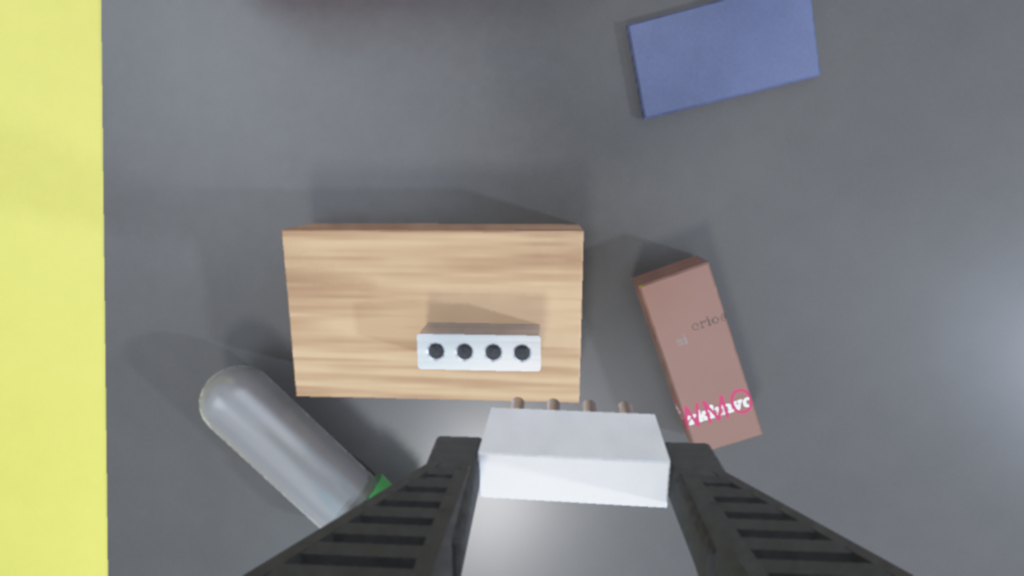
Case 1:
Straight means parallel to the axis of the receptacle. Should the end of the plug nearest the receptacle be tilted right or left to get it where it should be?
left

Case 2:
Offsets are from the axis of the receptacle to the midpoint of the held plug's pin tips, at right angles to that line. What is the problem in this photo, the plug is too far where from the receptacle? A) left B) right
B

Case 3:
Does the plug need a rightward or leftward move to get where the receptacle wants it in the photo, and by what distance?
Leftward, 24.4 mm

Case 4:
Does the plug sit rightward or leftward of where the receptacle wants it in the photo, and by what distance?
Rightward, 24.4 mm

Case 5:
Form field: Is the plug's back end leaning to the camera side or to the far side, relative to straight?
The back end leans 3° to the far side.

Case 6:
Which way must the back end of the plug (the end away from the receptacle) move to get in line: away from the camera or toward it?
Toward it
